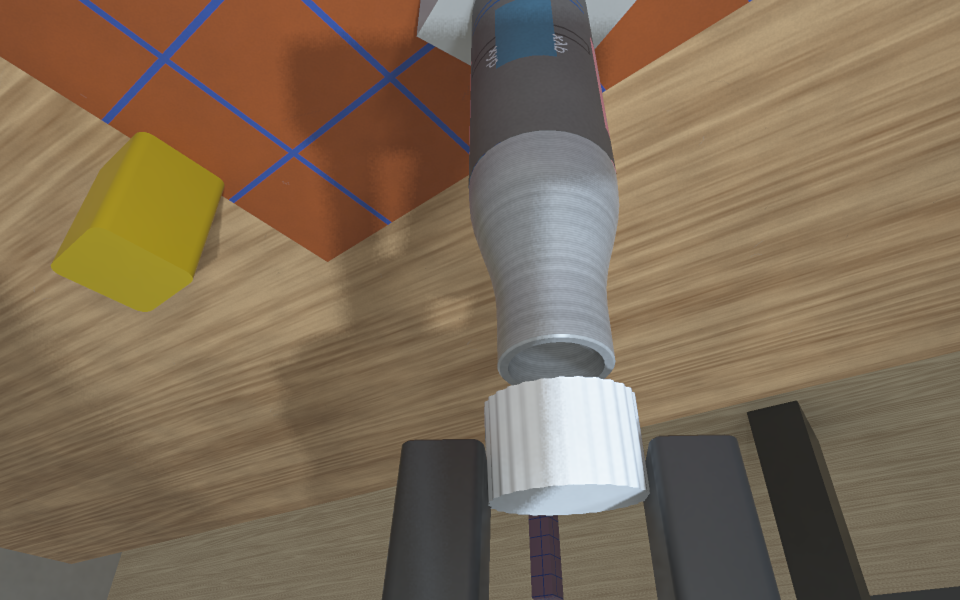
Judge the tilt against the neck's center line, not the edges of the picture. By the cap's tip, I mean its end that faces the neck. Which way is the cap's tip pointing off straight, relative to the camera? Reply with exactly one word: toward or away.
toward
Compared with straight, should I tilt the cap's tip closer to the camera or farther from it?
Farther from the camera.
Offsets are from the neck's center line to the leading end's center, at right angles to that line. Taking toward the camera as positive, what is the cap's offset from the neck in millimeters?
-1 mm
